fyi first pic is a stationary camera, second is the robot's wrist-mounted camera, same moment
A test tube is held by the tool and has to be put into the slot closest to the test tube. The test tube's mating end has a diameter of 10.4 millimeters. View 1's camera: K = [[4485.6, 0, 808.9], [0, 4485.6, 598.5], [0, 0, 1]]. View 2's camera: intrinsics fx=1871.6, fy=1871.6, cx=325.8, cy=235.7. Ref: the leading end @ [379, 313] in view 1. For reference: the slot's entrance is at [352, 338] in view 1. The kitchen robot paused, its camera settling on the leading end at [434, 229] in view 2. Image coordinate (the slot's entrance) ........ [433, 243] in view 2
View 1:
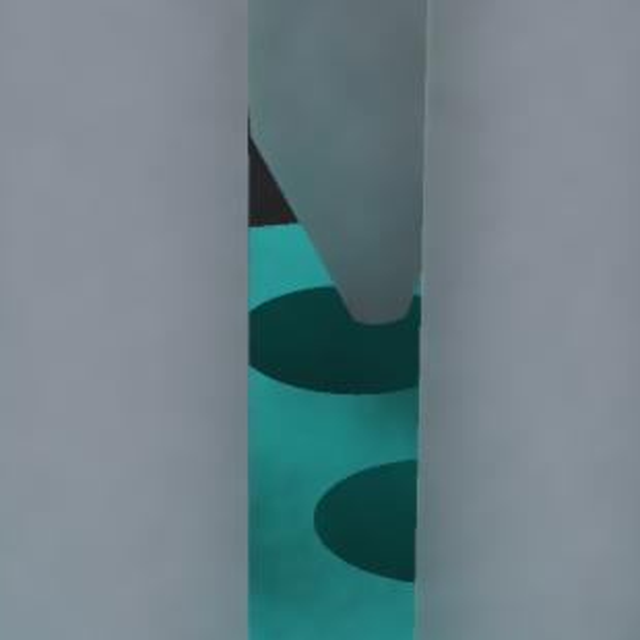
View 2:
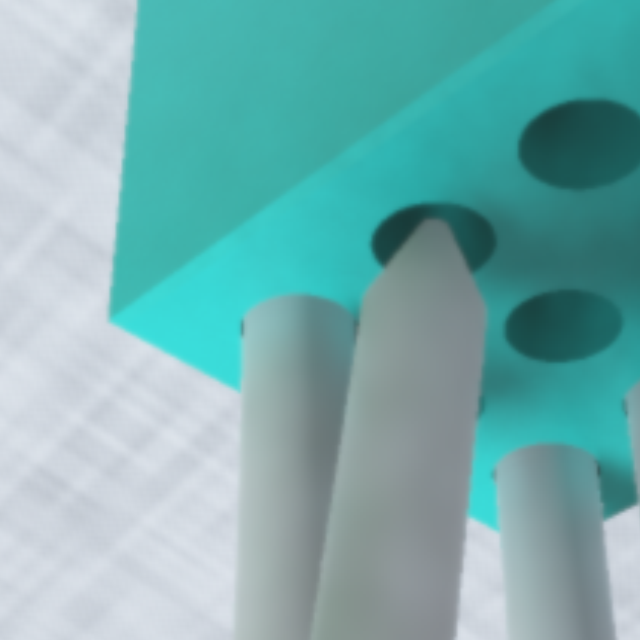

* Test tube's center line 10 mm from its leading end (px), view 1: [362, 111]
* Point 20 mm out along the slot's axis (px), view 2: [443, 433]
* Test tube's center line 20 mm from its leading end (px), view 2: [411, 413]
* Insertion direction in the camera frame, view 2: [0.00, -0.76, 0.65]
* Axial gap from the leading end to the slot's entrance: 0.03 cm
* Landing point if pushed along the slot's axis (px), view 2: [434, 226]
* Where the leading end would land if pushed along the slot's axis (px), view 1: [379, 319]

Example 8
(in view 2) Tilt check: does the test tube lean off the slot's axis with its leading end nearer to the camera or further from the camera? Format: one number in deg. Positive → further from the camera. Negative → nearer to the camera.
2.5

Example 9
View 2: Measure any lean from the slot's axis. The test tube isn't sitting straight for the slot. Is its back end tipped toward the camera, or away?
Toward

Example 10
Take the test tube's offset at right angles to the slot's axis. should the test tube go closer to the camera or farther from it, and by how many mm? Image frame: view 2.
farther from the camera, 2.3 mm

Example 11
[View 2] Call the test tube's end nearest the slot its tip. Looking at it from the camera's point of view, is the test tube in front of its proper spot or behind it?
front

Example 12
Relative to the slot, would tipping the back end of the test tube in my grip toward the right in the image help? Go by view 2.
Yes

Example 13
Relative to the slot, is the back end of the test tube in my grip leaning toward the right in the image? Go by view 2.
No

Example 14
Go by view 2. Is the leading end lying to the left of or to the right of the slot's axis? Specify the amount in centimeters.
Right, 0.01 cm

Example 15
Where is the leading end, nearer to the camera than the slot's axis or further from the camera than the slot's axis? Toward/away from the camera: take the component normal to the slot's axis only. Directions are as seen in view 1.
Further
